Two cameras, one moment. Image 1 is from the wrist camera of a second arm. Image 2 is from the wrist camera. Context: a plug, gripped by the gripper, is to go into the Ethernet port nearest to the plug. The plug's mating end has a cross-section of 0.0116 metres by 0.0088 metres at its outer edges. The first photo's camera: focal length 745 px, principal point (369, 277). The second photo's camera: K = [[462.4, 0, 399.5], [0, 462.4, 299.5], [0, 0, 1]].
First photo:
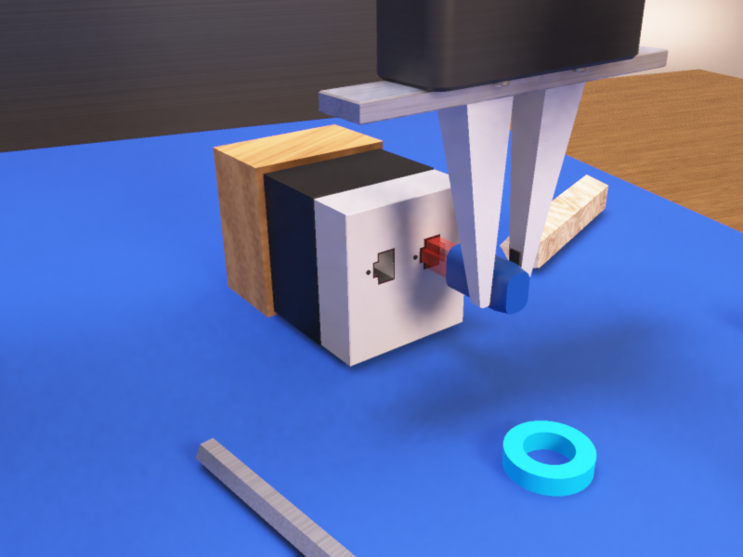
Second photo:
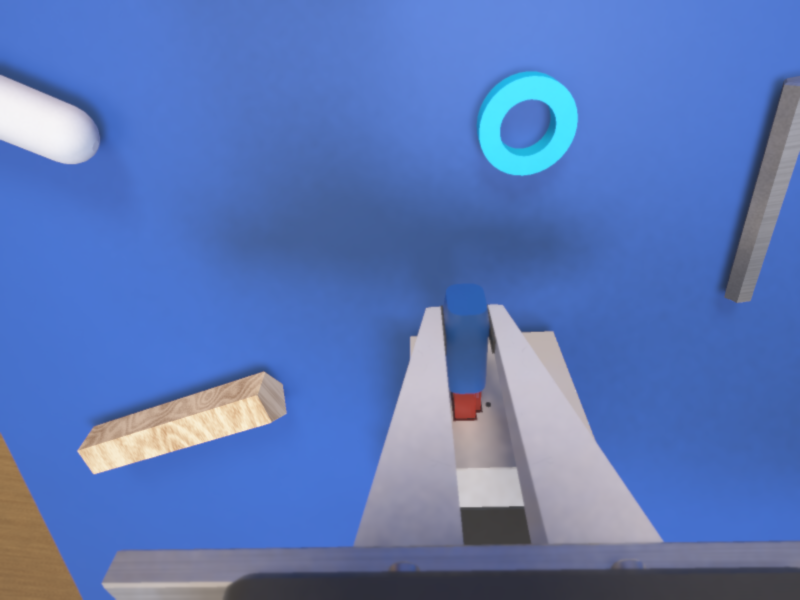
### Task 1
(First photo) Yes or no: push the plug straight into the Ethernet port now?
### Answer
Yes. It's lined up and straight, so slide it straight in.
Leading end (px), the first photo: (432, 252)
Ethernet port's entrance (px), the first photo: (431, 251)
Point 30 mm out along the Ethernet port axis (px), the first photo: (485, 277)
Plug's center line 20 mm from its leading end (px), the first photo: (467, 268)
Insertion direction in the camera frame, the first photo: [-0.59, -0.34, 0.73]
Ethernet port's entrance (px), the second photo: (463, 405)
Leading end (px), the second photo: (463, 405)
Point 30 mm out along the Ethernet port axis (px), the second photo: (465, 340)
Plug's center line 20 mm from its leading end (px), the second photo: (464, 363)
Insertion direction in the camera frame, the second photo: [0.06, 0.80, 0.59]
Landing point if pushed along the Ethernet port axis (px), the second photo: (463, 405)
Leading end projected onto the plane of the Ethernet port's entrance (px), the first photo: (431, 251)
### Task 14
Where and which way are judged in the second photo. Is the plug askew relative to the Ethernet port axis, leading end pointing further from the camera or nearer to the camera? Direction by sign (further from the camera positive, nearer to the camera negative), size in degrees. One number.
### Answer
0
